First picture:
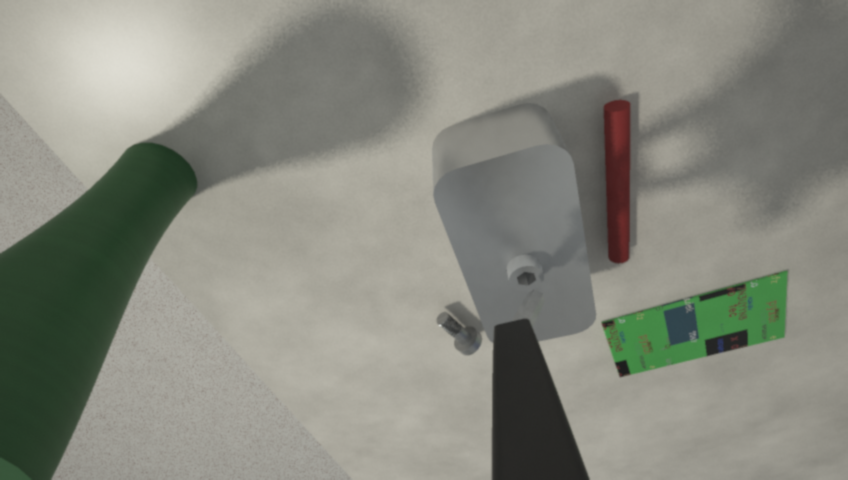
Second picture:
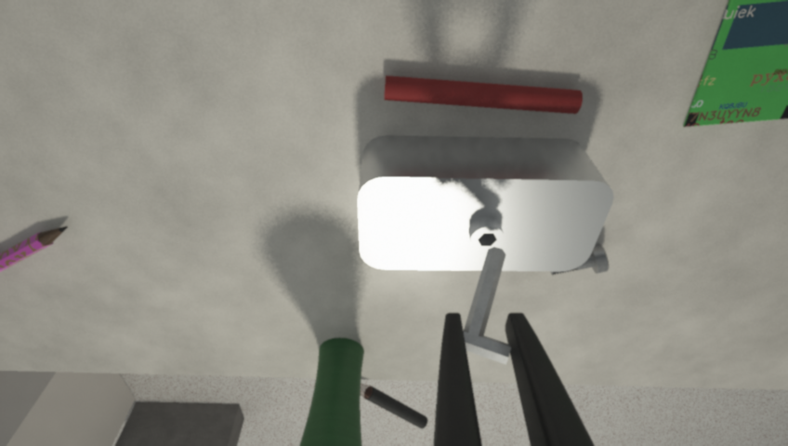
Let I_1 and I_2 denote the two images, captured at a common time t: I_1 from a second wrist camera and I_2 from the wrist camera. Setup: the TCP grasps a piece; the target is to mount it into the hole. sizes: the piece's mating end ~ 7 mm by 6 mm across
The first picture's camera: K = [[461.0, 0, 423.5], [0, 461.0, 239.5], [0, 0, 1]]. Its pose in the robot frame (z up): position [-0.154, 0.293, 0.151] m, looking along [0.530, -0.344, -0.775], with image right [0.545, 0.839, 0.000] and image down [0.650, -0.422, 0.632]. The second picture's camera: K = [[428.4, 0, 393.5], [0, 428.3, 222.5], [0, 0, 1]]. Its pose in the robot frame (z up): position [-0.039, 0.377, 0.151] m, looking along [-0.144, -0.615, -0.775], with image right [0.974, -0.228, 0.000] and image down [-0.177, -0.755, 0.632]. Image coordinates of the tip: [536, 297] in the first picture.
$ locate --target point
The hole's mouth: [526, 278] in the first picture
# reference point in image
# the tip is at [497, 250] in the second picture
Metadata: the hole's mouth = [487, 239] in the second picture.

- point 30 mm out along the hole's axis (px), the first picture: [542, 341]
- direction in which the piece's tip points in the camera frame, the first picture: [0.45, -0.38, 0.81]
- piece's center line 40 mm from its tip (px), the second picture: [468, 351]
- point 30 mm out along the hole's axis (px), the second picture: [502, 297]
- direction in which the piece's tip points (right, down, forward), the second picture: [0.35, -0.82, 0.45]
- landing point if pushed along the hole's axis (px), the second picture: [493, 236]
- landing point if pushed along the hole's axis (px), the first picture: [532, 281]

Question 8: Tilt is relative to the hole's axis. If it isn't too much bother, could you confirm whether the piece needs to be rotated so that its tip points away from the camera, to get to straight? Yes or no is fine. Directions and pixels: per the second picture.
Yes

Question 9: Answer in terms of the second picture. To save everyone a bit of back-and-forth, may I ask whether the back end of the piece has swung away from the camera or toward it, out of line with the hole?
Away

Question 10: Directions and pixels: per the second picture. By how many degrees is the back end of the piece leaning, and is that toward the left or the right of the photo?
27°, toward the left.

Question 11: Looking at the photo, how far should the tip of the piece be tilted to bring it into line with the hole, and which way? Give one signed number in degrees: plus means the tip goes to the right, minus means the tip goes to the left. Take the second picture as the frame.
-27°

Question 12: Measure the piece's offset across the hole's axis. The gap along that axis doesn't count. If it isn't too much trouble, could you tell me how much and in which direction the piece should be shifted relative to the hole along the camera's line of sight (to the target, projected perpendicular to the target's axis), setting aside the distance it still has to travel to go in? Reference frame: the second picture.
1.0 mm away from the camera

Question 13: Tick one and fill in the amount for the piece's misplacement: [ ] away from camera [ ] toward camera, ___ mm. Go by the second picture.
Toward camera, 1.0 mm

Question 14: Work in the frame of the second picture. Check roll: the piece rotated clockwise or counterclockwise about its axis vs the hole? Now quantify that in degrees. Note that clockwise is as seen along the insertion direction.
counterclockwise, 1°

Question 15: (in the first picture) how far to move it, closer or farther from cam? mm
closer, 2.0 mm

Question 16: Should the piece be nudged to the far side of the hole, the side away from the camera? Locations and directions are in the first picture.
No
